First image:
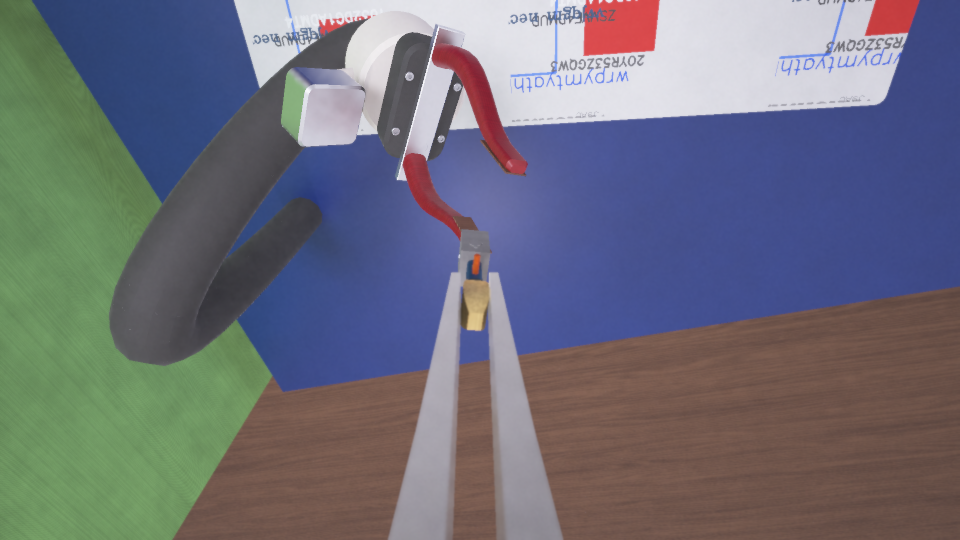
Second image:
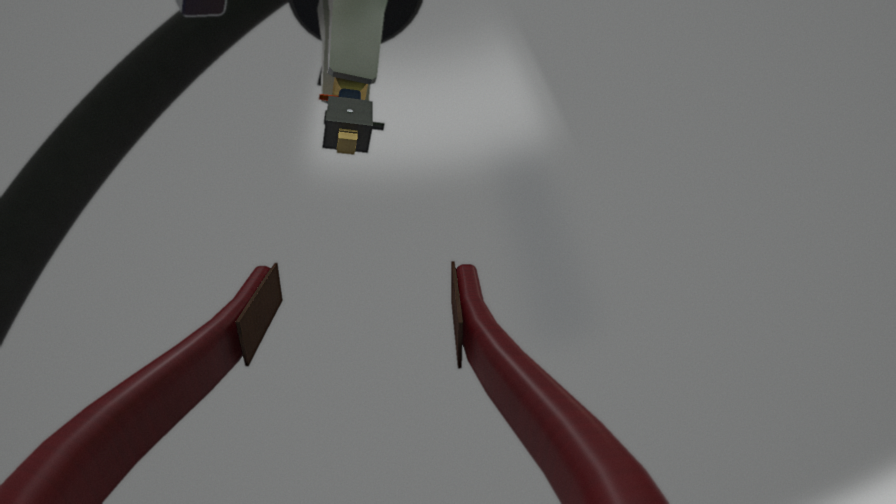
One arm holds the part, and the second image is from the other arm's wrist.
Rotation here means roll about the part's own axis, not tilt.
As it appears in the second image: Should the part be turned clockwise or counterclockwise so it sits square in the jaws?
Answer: clockwise

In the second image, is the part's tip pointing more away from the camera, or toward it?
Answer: toward
